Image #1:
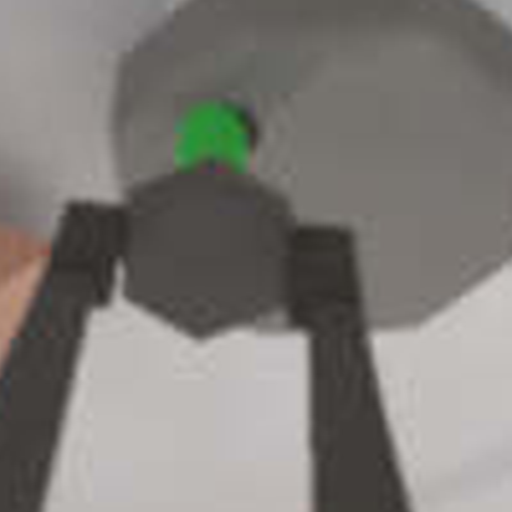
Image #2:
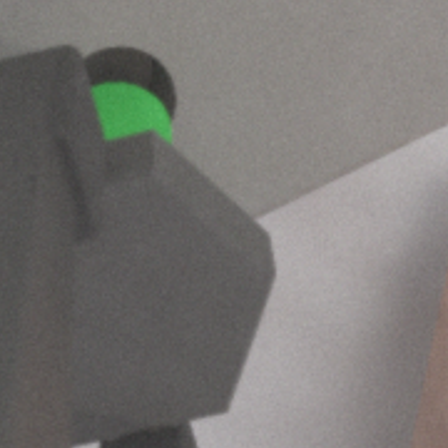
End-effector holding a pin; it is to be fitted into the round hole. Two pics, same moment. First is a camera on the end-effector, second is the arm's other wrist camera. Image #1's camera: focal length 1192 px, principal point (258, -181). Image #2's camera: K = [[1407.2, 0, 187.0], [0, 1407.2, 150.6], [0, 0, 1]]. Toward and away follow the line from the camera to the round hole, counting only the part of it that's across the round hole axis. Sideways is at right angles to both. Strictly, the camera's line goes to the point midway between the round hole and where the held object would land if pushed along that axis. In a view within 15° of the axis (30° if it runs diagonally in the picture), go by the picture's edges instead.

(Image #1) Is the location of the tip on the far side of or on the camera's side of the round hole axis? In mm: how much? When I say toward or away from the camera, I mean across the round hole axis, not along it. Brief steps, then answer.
Image #1: tip at (211, 134), round hole at (224, 132)
Image #2: tip at (116, 133), round hole at (117, 105)
Let g be the gap along the axis, d the offset away from image #1's camera, and s the offset to the right in image #1
s ≈ -2.2 mm
In image #1 it looks 0.4 mm out along the axis: 0.7 g + 0.72 d + 0.01 s = 0.4
In image #2 it looks -1.5 mm across the axis (right is positive): 0.98 d + 0.17 s = -1.5
Solving: g = 1.8 mm, d = -1.1 mm
So: 1.1 mm to the camera's side
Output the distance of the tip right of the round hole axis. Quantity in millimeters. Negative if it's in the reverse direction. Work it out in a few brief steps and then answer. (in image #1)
Tip at (211, 134), round hole at (224, 132)
Gap along the axis ≈ 1.7 mm
Pushed straight in, it lands at (212, 127)
Its miss has a component of 12.9 px left
Scale that way ≈ 5.88 px/mm
Offset = 12.9 / 5.88 = 2.2 mm
So: -2.2
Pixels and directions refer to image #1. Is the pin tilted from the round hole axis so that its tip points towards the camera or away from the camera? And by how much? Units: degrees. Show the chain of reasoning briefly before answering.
Tip at (211, 134)
30 mm back along its center line: (207, 246)
If it were straight, that would be at (206, 282)
The difference has a component of 31.7 px towards the camera
At about 4.72 px/mm, that's 31.7 / 4.72 = 6.7 mm
Its rear end leans asin(6.7 / 30) = 13° that way, so its tip points away from the camera
So: 13 degrees away
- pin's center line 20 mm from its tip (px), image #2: (112, 229)
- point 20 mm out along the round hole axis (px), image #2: (161, 179)
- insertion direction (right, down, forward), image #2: [-0.24, -0.36, 0.90]
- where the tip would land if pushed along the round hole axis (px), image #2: (113, 127)
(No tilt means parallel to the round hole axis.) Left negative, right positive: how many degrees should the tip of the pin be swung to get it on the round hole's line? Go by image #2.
-13°
